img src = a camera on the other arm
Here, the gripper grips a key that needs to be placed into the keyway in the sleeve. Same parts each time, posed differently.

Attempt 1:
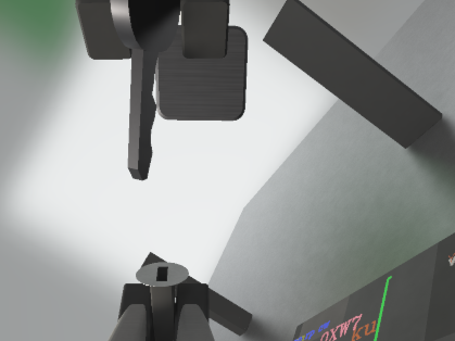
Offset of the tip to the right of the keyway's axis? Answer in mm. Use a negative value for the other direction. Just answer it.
-3.7

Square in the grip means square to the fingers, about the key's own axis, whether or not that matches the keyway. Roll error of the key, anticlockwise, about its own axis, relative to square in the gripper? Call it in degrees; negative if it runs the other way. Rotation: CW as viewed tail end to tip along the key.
-21

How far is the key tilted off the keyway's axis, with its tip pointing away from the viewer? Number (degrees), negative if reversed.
-1

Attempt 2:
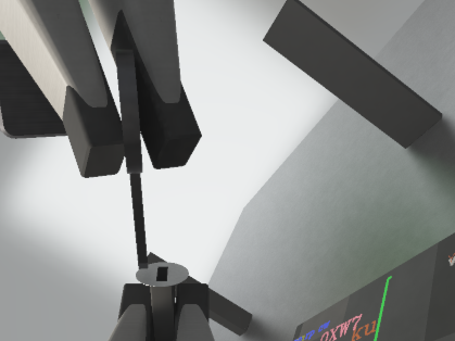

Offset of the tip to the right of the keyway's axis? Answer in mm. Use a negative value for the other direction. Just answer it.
-4.8

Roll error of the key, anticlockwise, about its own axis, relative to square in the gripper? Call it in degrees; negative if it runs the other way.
-21

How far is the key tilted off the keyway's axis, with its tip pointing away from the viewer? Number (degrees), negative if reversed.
1

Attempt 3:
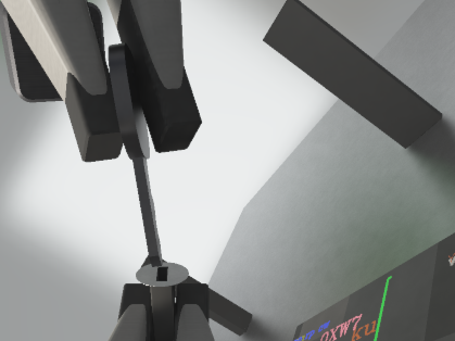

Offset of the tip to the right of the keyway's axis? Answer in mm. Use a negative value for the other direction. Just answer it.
-1.1

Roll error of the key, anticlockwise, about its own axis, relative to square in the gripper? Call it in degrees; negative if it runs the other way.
-25

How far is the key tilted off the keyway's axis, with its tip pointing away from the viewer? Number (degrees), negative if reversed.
-18

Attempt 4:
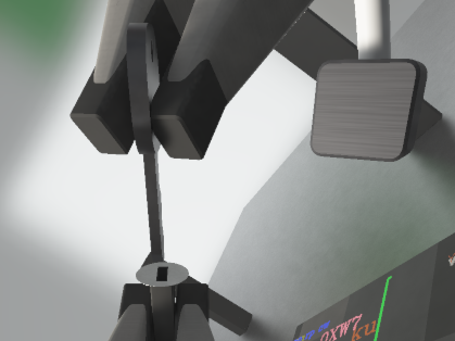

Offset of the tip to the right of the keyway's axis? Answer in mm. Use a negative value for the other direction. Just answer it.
-0.6

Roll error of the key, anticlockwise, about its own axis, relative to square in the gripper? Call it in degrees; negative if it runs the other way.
30

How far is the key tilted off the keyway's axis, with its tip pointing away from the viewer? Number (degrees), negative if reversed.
-3

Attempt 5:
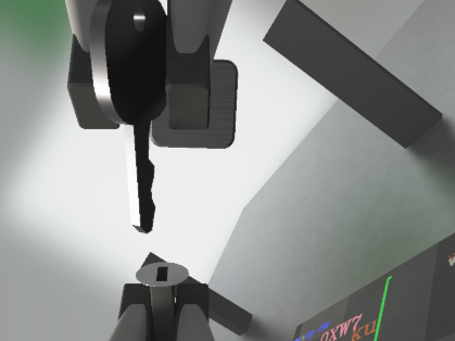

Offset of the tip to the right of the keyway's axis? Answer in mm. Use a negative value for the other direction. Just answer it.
-3.5

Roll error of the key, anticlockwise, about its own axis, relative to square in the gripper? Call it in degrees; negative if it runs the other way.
-28

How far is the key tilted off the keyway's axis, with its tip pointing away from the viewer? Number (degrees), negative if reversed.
0

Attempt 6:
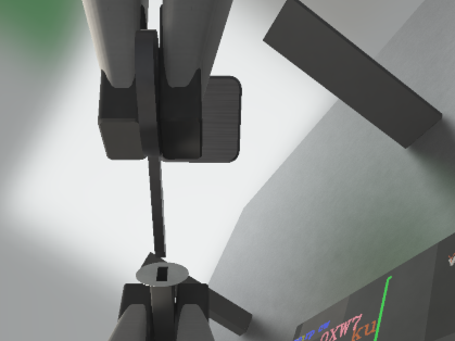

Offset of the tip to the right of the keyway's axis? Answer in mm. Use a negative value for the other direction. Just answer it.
0.0

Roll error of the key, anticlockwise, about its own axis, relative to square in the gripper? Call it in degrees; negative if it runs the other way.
0

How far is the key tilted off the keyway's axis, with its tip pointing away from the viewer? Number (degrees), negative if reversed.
0

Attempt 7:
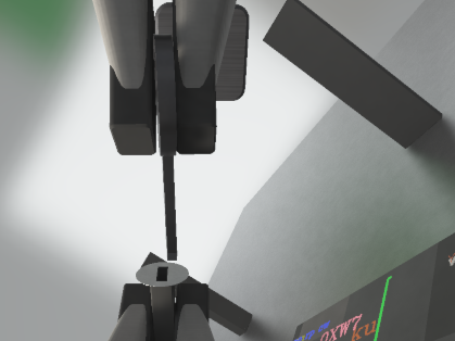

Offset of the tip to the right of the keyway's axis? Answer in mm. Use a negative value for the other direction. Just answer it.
2.7

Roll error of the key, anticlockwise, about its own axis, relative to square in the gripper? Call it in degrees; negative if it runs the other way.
5

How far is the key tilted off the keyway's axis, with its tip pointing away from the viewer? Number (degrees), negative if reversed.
-6

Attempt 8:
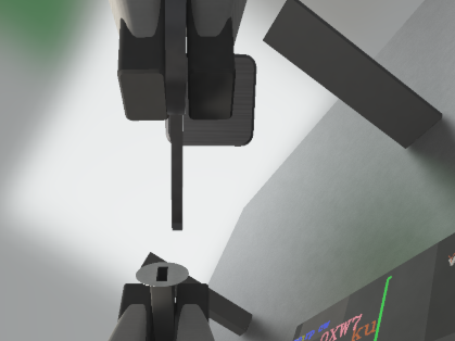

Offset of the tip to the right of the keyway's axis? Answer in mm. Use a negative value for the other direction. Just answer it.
4.4

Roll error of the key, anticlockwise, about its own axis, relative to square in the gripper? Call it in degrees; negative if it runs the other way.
0

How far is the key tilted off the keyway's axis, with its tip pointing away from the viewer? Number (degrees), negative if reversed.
1
